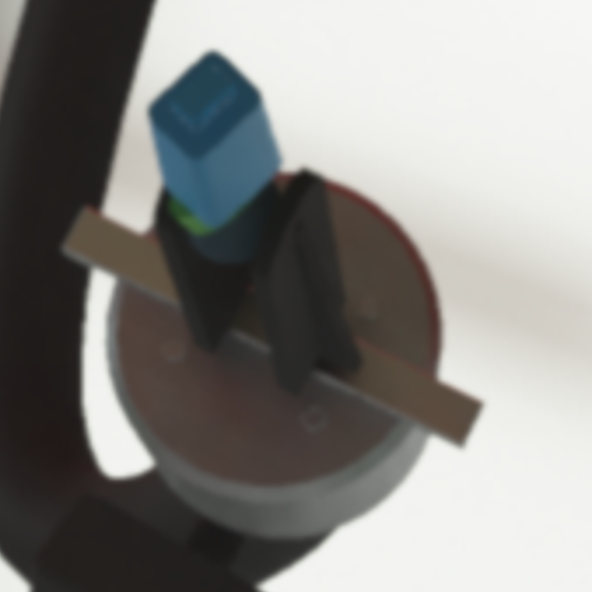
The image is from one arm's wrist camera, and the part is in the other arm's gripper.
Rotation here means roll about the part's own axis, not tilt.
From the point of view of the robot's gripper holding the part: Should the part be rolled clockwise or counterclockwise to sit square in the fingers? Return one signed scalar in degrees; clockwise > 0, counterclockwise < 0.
18.2
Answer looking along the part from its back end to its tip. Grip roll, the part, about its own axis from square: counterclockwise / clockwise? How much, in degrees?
counterclockwise, 18.2°
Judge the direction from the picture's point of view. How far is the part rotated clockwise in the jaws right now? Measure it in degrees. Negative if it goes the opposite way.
18.2
